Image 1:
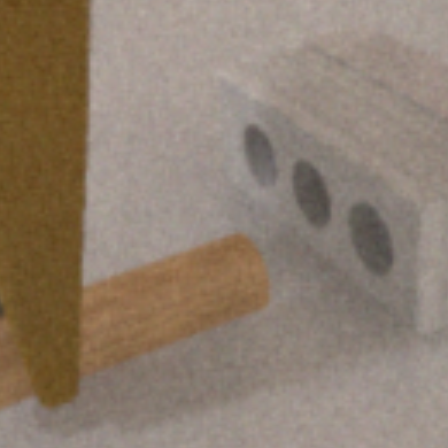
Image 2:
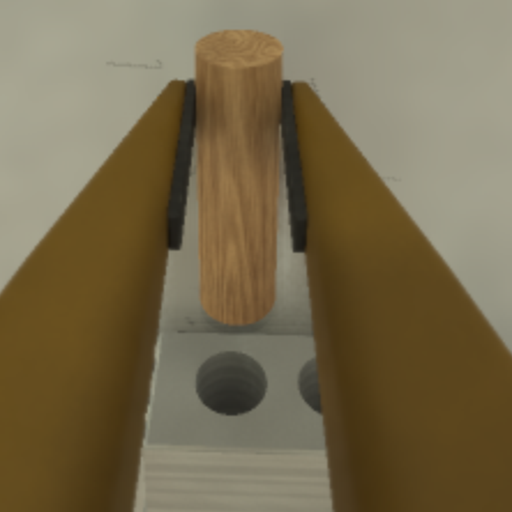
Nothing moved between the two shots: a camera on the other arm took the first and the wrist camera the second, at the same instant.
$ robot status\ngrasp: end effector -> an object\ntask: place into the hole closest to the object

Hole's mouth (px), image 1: (370,239)
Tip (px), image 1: (250,270)
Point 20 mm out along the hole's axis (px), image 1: (280,270)
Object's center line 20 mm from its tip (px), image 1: (152,306)
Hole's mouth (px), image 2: (231,381)
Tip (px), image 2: (237,294)
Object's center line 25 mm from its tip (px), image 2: (238,190)
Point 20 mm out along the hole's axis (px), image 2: (231,310)
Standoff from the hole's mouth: 25.8 mm
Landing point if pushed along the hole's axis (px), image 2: (236,388)
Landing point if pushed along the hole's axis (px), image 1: (366,229)
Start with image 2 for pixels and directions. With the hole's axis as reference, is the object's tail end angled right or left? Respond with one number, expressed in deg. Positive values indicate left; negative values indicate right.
0
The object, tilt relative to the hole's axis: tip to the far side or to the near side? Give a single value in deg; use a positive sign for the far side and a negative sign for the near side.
0
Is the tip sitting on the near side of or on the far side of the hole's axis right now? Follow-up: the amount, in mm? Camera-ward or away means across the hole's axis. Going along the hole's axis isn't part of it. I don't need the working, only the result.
1.6 mm to the near side
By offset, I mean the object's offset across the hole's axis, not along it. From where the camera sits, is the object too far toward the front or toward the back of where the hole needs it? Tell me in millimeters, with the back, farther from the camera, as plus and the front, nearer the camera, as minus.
-1.6 mm
